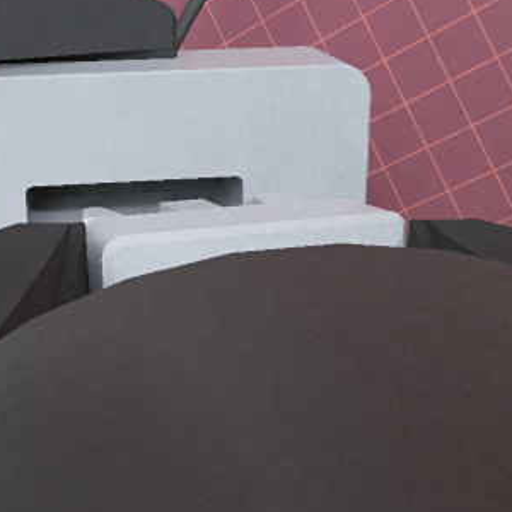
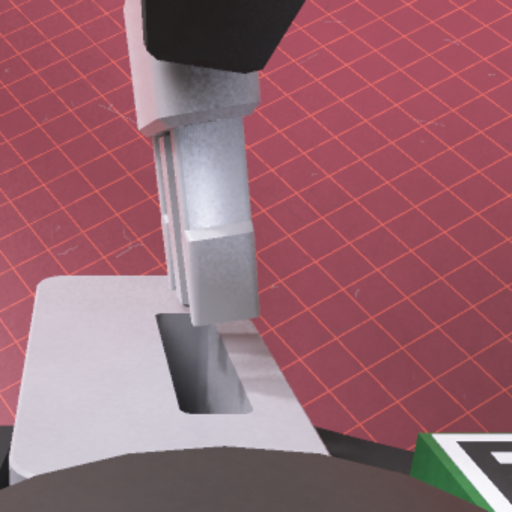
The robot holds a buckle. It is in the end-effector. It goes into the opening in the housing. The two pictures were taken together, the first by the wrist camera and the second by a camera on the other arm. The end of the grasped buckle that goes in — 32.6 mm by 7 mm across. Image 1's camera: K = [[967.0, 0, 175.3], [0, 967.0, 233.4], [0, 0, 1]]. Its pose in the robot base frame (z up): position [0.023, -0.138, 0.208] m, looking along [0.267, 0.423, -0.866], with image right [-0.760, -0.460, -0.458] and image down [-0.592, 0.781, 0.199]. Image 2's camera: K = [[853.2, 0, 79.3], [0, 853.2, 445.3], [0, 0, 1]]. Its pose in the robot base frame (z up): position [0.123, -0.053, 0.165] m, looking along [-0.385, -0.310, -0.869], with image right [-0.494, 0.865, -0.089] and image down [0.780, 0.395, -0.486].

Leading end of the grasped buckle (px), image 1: [181, 223]
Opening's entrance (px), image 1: [136, 204]
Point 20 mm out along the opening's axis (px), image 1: [149, 246]
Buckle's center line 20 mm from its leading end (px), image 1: [221, 245]
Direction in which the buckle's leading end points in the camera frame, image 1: [-0.25, -0.15, 0.96]
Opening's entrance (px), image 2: [197, 356]
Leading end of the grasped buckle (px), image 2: [208, 300]
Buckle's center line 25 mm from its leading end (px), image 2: [185, 77]
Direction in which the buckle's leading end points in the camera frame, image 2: [0.15, 0.94, 0.31]
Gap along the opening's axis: 4.9 mm
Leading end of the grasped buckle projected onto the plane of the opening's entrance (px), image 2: [206, 338]
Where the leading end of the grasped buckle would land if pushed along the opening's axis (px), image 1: [177, 214]

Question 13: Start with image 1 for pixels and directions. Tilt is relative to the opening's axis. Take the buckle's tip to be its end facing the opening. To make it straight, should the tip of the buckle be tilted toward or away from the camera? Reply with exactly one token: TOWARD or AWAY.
TOWARD

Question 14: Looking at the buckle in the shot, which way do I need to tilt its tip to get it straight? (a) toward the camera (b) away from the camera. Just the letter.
a

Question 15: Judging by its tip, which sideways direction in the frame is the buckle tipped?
Left

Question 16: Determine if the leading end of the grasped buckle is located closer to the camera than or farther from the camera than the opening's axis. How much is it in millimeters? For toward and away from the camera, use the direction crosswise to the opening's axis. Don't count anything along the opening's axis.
Farther, 3.8 mm

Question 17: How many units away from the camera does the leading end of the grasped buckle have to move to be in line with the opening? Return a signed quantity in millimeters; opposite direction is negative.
-3.8

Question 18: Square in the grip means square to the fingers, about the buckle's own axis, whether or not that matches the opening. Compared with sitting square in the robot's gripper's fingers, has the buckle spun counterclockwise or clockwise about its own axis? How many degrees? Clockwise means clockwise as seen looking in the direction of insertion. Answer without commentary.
Counterclockwise, 2.2°

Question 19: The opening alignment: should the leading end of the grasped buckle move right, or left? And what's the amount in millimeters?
Left, 5.3 mm

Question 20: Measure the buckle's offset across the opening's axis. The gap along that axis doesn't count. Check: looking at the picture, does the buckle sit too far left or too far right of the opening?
Too far right

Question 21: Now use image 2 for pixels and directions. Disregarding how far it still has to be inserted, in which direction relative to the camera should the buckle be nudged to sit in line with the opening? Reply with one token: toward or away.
toward

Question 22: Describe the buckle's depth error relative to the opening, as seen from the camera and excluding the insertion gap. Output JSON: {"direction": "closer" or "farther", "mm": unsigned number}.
{"direction": "farther", "mm": 6.4}

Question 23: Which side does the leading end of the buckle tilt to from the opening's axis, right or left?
Right

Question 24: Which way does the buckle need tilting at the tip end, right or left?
Left
